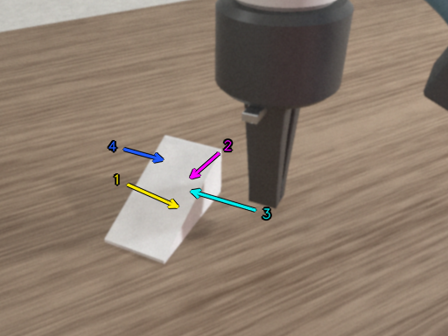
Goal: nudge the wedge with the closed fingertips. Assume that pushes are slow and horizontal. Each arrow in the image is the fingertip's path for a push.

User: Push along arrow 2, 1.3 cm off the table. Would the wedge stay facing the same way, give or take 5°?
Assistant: Yes
